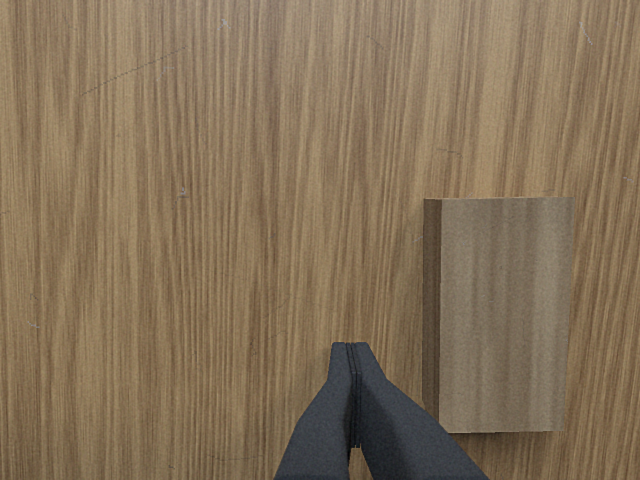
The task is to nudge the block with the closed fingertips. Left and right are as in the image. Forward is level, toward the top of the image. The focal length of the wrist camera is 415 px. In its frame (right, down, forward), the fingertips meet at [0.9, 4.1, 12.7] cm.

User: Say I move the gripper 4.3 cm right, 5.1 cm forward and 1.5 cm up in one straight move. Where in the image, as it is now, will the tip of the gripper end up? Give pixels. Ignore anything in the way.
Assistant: [521, 207]

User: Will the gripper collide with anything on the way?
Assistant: Yes.
